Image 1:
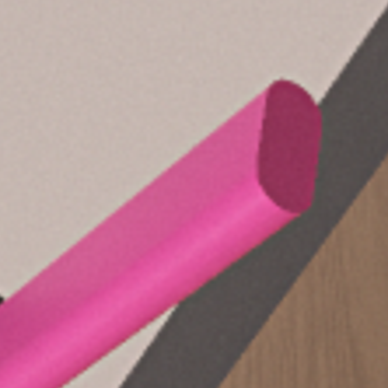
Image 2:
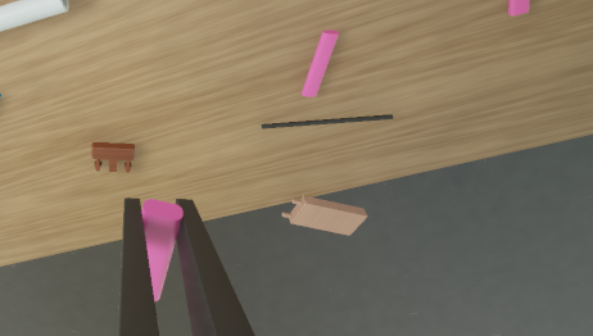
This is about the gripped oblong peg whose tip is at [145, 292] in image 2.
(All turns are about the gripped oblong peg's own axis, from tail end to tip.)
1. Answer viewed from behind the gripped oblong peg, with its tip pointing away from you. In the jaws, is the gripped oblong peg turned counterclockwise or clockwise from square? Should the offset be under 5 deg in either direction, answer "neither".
clockwise
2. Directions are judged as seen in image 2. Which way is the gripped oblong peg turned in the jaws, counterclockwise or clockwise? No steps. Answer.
clockwise
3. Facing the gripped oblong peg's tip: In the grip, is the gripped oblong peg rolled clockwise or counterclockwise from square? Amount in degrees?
12 deg counterclockwise
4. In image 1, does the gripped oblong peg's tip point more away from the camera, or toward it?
toward
